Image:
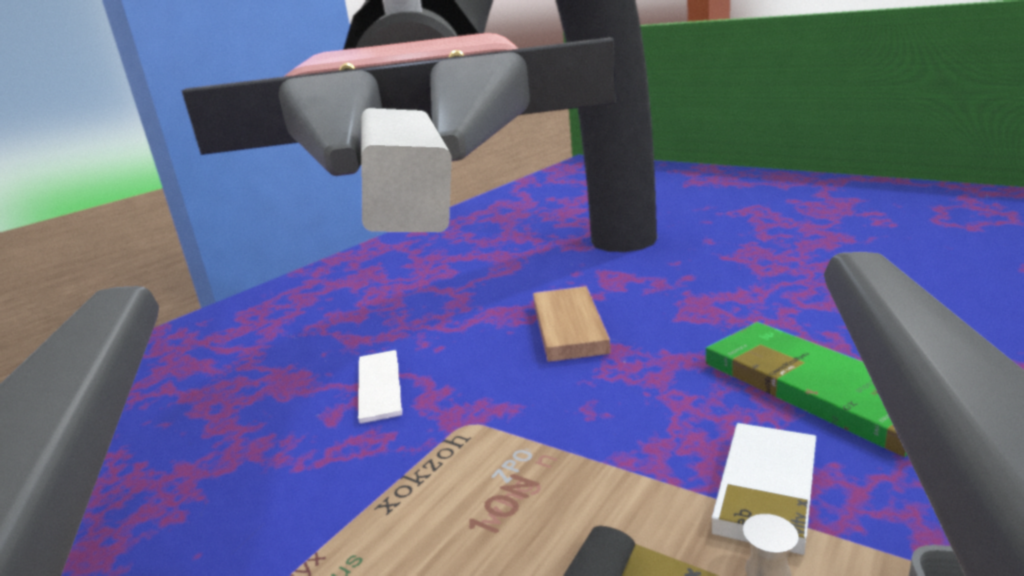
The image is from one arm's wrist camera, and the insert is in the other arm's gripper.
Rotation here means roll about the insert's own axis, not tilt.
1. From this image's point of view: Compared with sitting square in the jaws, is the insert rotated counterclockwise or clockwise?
clockwise

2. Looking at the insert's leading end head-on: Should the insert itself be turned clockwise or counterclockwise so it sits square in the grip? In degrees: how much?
counterclockwise, 10°

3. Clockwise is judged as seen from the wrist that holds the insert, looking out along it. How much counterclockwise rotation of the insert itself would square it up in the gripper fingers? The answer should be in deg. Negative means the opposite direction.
-10
